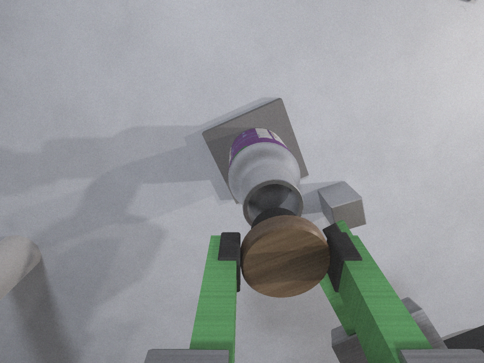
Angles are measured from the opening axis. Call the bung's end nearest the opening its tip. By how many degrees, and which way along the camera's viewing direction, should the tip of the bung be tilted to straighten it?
3° away from the camera
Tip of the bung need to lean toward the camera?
No
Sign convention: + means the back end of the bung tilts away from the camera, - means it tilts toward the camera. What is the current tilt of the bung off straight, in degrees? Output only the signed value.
+3
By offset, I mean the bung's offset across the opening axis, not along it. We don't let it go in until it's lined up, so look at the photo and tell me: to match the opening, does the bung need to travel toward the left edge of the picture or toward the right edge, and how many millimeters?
Toward the right edge, 2.2 mm
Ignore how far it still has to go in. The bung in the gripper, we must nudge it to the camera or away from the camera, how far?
To the camera, 7.6 mm.
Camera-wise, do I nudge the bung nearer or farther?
nearer
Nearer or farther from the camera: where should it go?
nearer
